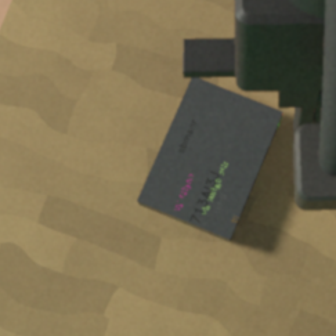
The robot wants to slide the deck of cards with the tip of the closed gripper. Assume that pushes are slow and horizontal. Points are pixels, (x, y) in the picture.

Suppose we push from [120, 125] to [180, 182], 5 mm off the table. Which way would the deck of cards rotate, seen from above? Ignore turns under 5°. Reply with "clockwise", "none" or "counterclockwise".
counterclockwise
